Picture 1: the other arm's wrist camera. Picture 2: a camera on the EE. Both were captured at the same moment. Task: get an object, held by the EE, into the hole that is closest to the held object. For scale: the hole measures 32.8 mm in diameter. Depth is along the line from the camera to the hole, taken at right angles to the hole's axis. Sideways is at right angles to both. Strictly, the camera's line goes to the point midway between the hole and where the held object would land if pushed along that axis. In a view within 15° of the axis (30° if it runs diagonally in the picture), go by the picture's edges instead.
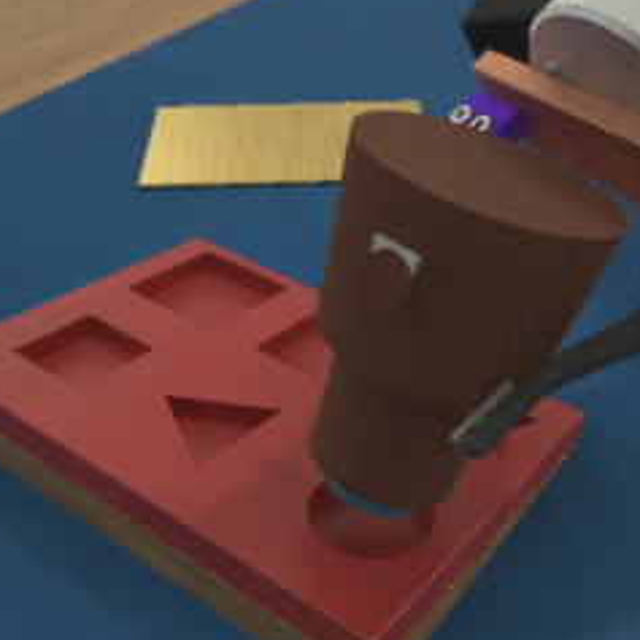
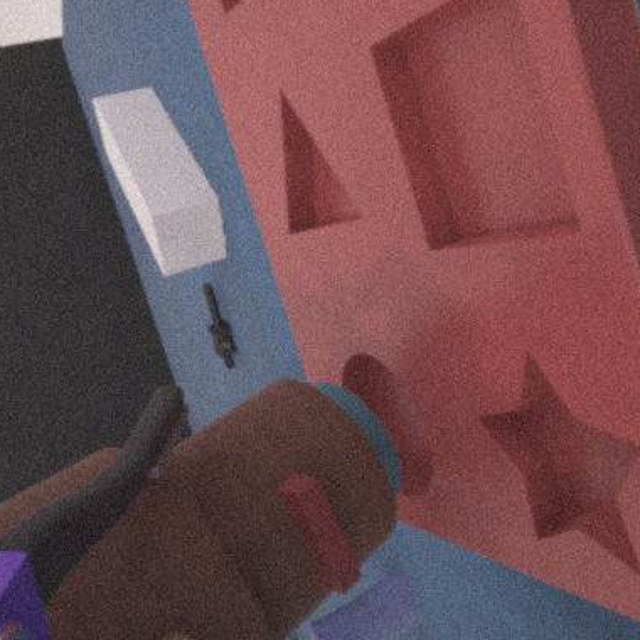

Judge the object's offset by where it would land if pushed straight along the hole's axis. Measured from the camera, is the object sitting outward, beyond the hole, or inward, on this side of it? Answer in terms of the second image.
Inward
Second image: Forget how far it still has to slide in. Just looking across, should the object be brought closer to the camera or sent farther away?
farther away
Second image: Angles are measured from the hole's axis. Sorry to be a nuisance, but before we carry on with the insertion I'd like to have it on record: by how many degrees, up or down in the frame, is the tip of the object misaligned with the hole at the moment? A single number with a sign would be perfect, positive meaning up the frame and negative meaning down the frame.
+10°
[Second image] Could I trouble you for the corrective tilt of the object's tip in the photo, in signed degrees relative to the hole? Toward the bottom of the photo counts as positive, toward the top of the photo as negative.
+10°
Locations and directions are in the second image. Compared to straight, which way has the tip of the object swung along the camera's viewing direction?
Away from the camera
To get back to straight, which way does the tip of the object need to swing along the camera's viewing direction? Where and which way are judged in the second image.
Toward the camera
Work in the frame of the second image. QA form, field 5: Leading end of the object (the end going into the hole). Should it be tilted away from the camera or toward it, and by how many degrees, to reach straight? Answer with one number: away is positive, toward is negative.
-7°
